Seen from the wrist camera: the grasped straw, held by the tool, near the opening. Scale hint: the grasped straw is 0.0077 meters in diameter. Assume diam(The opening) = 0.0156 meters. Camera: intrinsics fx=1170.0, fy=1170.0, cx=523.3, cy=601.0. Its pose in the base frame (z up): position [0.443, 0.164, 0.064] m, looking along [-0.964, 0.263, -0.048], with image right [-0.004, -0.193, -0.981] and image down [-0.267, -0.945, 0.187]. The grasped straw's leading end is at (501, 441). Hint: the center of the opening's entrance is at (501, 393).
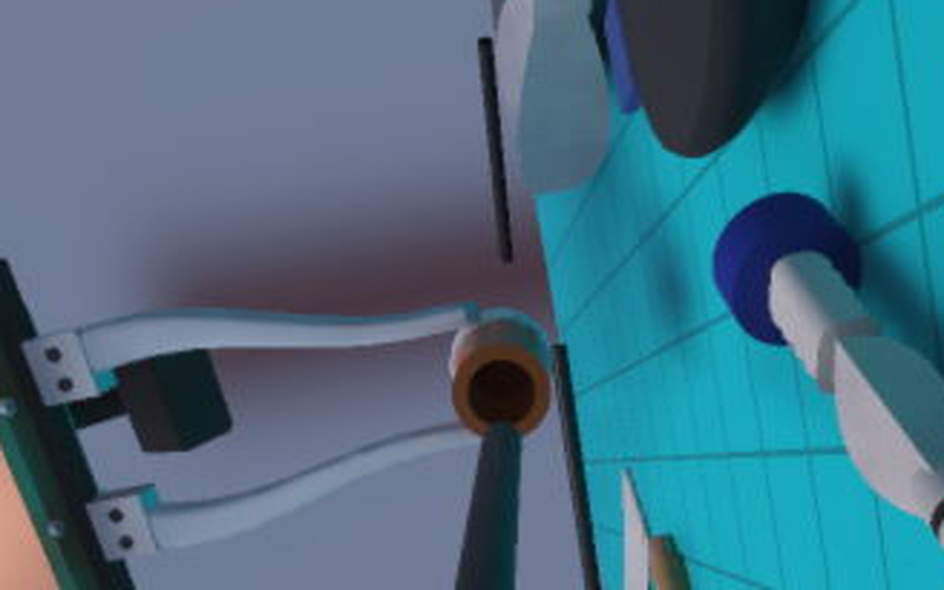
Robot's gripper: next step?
It's lined up and straight, so push it straight in.

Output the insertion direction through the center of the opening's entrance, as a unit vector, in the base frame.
[-0.78, 0.62, -0.10]

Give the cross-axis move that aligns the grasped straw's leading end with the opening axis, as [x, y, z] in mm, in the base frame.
[-1.1, -1.3, 0.4]

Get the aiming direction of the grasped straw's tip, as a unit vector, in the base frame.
[-0.80, 0.59, -0.12]

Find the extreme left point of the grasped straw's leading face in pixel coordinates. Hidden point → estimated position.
(481, 441)

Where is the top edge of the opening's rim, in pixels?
(501, 359)

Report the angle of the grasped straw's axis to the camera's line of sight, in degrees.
14°

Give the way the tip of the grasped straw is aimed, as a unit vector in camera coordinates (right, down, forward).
[0.01, -0.36, 0.93]

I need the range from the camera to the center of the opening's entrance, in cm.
27.0 cm

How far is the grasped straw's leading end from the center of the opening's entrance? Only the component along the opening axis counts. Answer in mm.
Hard to tell when looking along the axis: probably 41 to 69 mm. A side view would settle it.

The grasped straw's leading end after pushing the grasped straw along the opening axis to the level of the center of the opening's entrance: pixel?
(501, 386)

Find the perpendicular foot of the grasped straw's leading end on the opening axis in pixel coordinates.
(501, 450)
